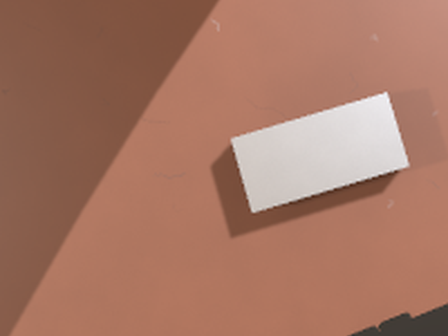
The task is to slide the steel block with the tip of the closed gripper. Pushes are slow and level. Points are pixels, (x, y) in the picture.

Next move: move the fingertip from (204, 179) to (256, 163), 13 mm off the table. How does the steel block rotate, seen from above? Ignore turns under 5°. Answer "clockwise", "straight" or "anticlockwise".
straight
